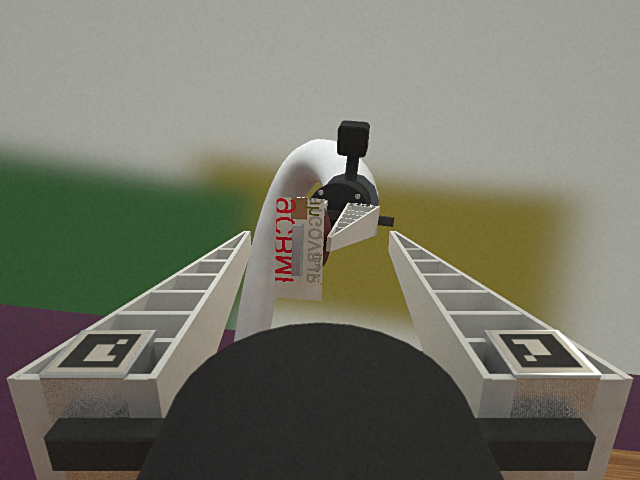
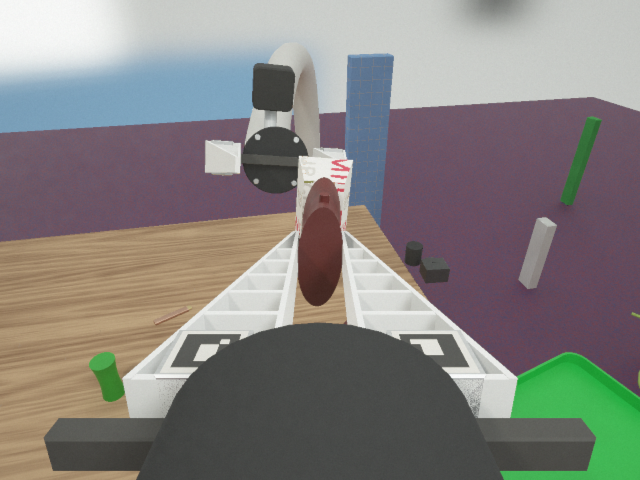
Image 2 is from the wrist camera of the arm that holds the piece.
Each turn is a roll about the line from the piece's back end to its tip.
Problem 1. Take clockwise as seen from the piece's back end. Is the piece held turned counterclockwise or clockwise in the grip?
Clockwise

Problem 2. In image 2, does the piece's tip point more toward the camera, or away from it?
Away

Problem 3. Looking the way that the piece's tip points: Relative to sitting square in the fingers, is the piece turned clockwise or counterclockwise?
Clockwise
